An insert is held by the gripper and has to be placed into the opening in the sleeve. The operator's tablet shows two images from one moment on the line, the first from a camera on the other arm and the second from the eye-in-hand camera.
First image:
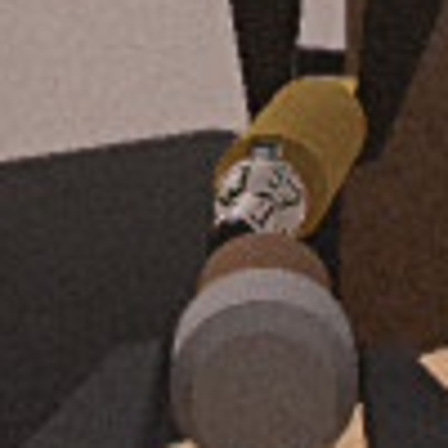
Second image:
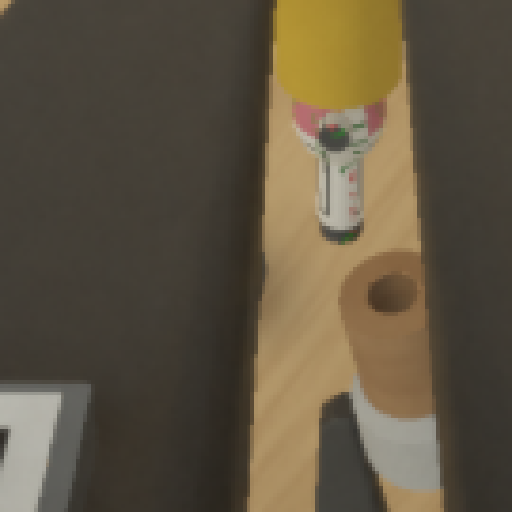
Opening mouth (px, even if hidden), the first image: (264,294)
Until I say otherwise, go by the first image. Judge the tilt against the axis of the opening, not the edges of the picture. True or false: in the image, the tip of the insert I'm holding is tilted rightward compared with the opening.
False
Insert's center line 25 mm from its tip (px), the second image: (338,43)
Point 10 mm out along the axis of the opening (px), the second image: (375,226)
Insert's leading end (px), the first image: (229,247)
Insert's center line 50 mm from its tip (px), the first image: (310,132)
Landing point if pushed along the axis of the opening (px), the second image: (361,301)
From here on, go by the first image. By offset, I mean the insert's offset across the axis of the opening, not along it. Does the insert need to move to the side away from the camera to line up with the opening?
Yes
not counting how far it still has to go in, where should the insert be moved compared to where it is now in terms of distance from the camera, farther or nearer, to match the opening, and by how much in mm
farther, 0.9 mm
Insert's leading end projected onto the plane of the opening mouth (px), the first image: (226,284)
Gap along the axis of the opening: 11.2 mm
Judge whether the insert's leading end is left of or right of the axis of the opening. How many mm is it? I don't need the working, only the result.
Left, 3.7 mm
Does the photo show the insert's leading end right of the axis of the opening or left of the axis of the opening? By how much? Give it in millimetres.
Left, 3.7 mm
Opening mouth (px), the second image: (392,292)
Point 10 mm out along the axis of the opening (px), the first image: (264,260)
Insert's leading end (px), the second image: (341,227)
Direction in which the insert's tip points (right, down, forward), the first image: [-0.20, 0.29, -0.94]
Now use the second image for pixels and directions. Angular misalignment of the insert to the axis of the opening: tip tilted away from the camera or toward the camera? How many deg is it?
Away, 2.2°
